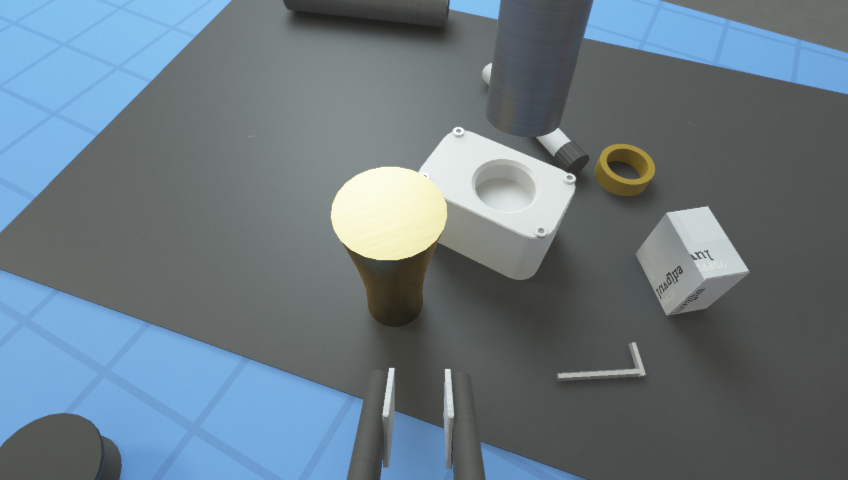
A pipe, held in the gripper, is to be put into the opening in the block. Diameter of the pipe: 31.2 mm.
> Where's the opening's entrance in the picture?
[505, 184]
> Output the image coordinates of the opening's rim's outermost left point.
[476, 177]
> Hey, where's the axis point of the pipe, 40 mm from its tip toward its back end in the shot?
[542, 17]
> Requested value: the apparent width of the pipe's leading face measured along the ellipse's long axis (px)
76 px
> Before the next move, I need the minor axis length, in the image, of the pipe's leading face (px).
41 px
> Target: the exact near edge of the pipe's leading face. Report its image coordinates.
[517, 136]
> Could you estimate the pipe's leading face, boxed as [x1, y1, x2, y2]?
[485, 95, 560, 137]
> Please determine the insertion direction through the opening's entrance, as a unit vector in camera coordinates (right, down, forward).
[-0.02, 0.54, 0.84]
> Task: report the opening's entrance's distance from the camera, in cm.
25.4 cm
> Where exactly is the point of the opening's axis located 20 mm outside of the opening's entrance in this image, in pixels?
[512, 158]
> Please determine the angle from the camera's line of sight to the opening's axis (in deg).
40.8°
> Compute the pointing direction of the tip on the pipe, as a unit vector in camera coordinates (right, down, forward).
[-0.02, 0.68, 0.73]
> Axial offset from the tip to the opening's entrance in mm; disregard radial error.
53.4 mm
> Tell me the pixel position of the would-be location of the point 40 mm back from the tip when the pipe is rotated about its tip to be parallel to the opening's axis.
[545, 27]
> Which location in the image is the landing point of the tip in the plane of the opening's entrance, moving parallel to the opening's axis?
[502, 195]
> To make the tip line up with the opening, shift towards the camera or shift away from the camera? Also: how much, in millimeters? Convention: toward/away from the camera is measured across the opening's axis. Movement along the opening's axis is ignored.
Away, 7.1 mm
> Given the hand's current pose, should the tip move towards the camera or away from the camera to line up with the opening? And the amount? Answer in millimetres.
Away, 7.1 mm
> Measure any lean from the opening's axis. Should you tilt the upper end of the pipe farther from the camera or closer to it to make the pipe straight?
closer
